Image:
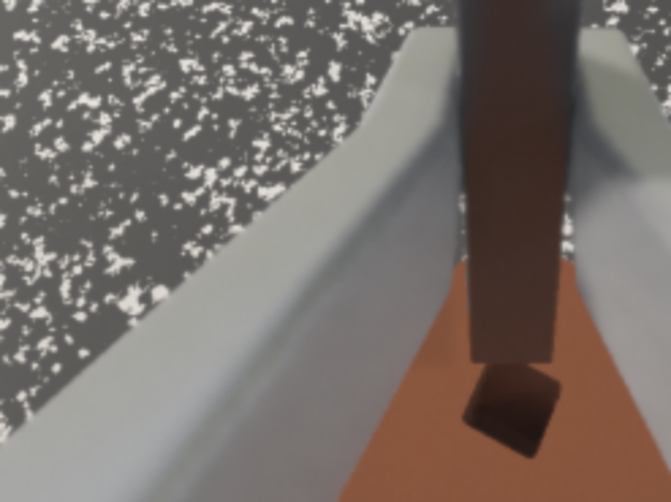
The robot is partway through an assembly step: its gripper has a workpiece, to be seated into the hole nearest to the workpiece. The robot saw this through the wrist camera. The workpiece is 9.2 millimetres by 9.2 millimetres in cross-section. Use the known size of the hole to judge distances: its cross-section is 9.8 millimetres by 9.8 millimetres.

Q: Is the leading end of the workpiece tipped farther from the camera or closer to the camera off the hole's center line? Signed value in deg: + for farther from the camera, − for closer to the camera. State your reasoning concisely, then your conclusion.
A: Leading end at x=511, y=320
50 mm back along its center line: x=515, y=118
If it were straight, that would be at x=595, y=61
The difference has a component of 76.0 px closer to the camera
At about 9.67 px/mm, that's 76.0 / 9.67 = 7.9 mm
Its rear end leans asin(7.9 / 50) = 9° that way, so its leading end points farther from the camera
So: 9
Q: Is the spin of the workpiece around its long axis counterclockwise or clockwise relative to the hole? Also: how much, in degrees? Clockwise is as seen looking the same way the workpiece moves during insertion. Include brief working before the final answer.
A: Across its leading end, its midline runs from x=475, y=320 to x=548, y=321
Matched to the hole, that would run from x=479, y=305 to x=545, y=337
So it's rolled about 24° counterclockwise
So: Counterclockwise, 24°
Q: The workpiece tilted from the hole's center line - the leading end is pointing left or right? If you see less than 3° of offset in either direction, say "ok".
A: Right
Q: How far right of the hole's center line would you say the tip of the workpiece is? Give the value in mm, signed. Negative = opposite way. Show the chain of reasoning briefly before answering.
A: Leading end at x=511, y=320, hole at x=512, y=402
Gap along the axis ≈ 19.6 mm
Pushed straight in, it lands at x=487, y=396
Its miss has a component of 26.0 px left
Scale that way ≈ 8.32 px/mm
Offset = 26.0 / 8.32 = 3.1 mm
So: -3.1
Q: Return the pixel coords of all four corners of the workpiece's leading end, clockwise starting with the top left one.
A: x=476, y=282, x=547, y=283, x=548, y=360, x=474, y=360
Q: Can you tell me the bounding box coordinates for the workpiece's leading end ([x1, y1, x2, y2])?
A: [474, 282, 548, 360]
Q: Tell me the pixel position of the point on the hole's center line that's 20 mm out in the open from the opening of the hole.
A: x=539, y=325
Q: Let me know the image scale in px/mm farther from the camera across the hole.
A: 8.5
